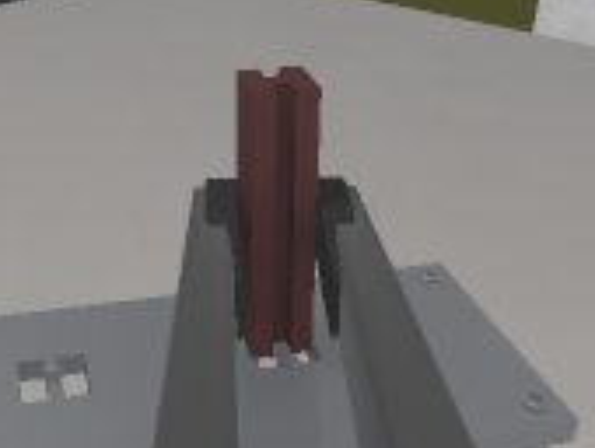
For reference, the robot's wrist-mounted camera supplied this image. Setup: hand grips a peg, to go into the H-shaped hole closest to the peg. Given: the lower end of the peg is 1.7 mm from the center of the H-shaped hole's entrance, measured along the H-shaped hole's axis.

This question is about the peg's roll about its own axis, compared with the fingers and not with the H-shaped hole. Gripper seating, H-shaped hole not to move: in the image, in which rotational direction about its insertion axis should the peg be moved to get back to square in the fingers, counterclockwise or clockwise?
Clockwise
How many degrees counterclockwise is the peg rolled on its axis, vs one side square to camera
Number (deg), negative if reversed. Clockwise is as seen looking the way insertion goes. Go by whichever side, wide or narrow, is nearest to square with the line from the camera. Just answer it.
14.8
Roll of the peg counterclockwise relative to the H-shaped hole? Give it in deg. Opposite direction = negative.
-2.5
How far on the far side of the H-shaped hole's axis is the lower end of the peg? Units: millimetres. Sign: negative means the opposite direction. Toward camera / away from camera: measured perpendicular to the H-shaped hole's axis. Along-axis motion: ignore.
-0.5
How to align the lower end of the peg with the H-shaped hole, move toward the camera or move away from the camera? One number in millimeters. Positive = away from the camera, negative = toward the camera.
0.5
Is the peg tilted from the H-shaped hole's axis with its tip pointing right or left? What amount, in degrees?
Right, 2.3 deg
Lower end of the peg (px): (274, 337)
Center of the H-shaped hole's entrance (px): (282, 343)
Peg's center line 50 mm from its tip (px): (277, 81)
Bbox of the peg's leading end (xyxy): [239, 316, 310, 359]
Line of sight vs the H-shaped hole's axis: 53.8 deg
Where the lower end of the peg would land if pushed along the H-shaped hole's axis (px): (273, 344)
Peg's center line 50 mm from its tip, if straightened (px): (289, 82)
